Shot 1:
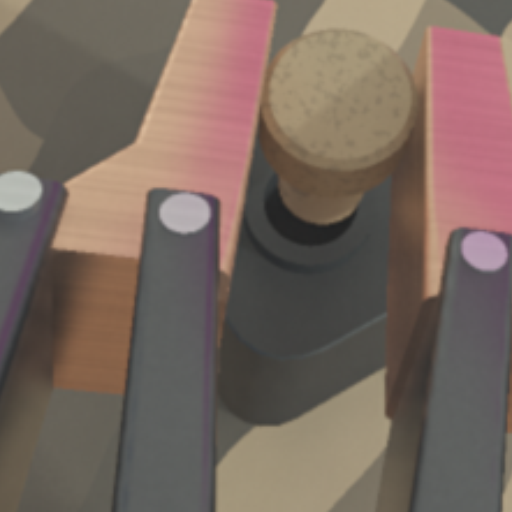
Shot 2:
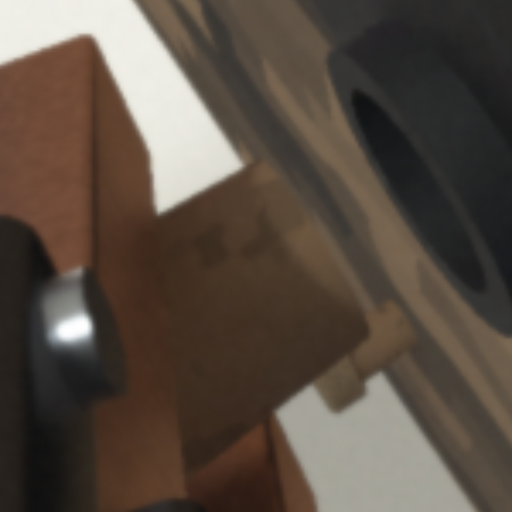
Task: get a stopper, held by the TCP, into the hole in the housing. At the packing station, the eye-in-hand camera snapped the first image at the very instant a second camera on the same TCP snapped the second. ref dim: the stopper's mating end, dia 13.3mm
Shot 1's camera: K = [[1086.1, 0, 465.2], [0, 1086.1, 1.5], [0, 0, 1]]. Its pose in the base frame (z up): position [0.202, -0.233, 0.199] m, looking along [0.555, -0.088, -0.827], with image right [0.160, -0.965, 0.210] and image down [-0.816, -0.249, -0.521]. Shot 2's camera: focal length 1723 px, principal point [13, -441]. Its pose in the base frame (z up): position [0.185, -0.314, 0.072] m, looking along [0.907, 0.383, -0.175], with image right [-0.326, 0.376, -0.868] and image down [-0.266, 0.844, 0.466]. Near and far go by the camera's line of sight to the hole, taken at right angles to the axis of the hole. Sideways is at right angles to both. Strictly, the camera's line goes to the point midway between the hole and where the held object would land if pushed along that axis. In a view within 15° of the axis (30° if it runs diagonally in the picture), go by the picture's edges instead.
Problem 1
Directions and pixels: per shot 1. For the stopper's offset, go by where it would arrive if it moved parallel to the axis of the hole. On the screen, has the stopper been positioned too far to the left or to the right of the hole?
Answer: It has been positioned too far to the right.

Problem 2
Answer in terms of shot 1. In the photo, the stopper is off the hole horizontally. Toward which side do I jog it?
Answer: The left side

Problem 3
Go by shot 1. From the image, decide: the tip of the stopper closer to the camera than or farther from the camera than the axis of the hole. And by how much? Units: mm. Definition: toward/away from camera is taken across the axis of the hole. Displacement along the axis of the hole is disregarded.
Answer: closer, 0.2 mm

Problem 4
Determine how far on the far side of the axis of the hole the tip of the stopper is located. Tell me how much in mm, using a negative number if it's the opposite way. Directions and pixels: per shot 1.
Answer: -0.2
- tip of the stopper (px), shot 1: [321, 183]
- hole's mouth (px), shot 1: [311, 200]
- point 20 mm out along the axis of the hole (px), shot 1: [325, 142]
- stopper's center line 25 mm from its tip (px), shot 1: [339, 102]
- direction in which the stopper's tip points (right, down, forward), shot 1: [-0.19, 0.52, 0.83]
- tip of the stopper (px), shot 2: [312, 246]
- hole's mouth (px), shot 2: [416, 189]
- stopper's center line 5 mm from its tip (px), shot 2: [242, 292]
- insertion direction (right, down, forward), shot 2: [0.87, -0.47, 0.17]
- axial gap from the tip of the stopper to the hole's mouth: 7.3 mm
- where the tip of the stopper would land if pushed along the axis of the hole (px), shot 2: [413, 181]
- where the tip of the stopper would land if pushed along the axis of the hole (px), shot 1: [316, 202]
